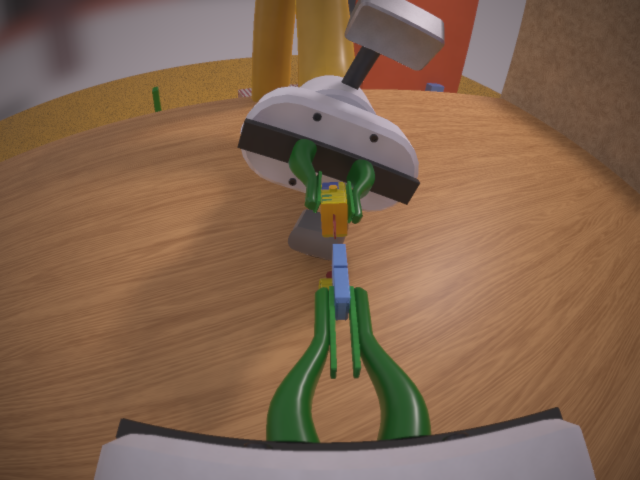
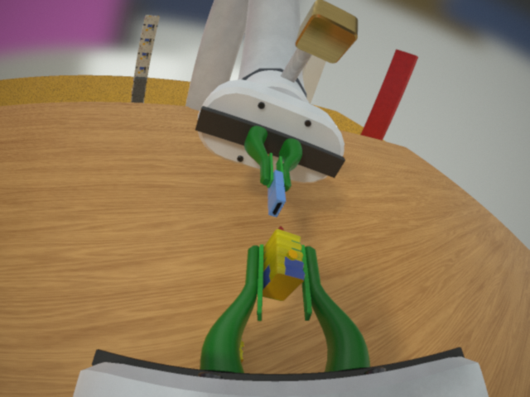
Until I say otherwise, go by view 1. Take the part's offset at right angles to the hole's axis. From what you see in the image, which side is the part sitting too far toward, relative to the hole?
The left
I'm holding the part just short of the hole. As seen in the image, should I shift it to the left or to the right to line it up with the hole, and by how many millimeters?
To the right, 0.8 mm
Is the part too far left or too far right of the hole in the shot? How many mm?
Left, 0.8 mm
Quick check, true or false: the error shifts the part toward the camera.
False
